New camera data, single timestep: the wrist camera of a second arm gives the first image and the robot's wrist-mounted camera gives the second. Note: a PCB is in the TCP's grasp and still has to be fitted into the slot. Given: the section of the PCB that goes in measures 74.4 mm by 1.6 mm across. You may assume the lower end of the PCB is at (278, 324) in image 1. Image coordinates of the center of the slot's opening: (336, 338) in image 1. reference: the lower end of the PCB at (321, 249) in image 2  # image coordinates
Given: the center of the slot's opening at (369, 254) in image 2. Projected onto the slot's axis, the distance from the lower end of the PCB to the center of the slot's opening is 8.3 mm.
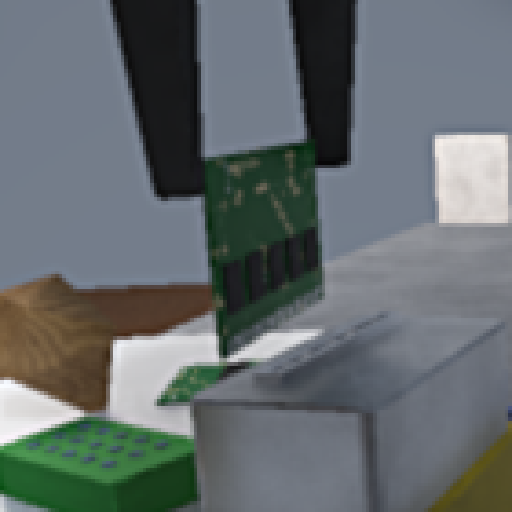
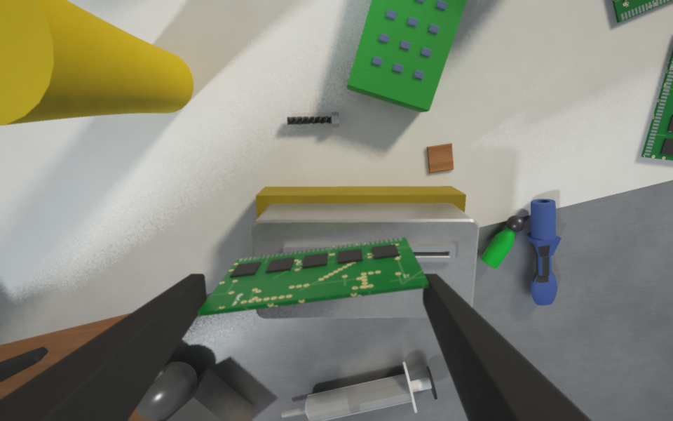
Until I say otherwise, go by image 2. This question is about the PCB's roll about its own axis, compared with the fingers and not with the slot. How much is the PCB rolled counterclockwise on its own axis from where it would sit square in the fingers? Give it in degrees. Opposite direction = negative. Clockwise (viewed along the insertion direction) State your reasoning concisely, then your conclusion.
Across its leading end, its midline runs from (241, 259) to (401, 239)
Square in the fingers, that would run from (240, 249) to (402, 249)
So it's rolled about 8° counterclockwise
Answer: +8
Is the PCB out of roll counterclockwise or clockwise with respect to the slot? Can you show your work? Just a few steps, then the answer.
Across its leading end, its midline runs from (241, 259) to (401, 239)
Matched to the slot, that would run from (240, 249) to (402, 249)
So it's rolled about 8° counterclockwise
Answer: counterclockwise
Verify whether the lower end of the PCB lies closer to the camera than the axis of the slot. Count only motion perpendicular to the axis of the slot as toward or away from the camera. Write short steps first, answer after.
Image 2: leading end at (321, 249), slot at (369, 254)
Image 1: leading end at (278, 324), slot at (336, 338)
Let g be the gap along the axis, d the offset away from image 2's camera, and s the offset to the right in image 2
s ≈ -21.7 mm
In image 2 it looks -7.0 mm out along the axis: 0.37 g + 0.92 d + 0.16 s = -7.0
In image 1 it looks 4.6 mm out along the axis: 0.98 g - 0.08 d + 0.19 s = 4.6
Solving: g = 8.3 mm, d = -7.2 mm
Answer: yes
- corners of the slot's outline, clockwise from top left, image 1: (270, 369), (383, 313), (389, 314), (278, 369)
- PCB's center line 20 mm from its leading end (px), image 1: (271, 249)
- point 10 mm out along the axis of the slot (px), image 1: (334, 303)
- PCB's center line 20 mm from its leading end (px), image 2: (318, 267)
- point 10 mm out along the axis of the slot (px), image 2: (371, 262)
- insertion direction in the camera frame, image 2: [-0.02, -0.22, 0.97]
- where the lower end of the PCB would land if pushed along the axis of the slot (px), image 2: (322, 243)
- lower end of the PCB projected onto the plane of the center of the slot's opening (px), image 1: (280, 355)
